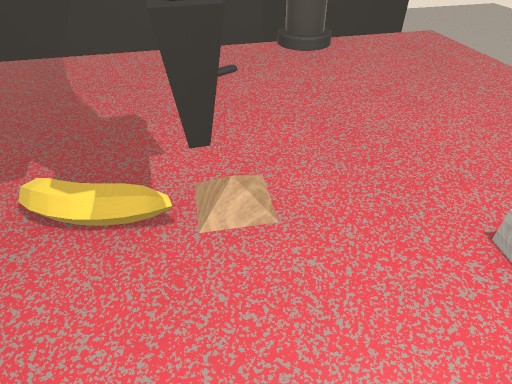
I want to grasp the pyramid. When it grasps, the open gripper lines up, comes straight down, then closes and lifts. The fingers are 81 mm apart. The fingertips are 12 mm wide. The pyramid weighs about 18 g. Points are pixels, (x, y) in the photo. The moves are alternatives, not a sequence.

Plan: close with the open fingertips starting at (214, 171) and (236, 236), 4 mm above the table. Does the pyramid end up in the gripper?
No

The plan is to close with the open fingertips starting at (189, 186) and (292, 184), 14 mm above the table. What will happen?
It slips out of the fingers as they lift.
